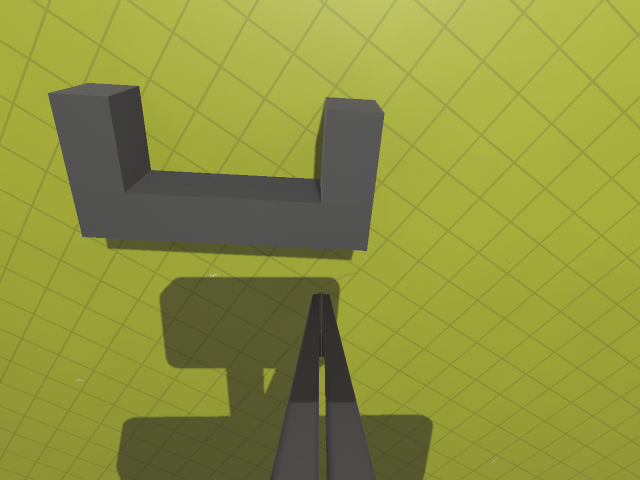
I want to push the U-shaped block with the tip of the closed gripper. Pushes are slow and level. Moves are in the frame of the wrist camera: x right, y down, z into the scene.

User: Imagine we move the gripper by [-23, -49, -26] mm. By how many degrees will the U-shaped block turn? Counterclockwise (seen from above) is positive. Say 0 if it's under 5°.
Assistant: 21

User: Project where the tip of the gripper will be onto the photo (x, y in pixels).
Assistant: [254, 169]

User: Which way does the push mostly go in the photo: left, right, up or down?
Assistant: up

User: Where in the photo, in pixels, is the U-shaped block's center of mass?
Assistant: [230, 184]

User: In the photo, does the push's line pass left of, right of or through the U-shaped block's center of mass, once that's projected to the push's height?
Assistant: Right of it
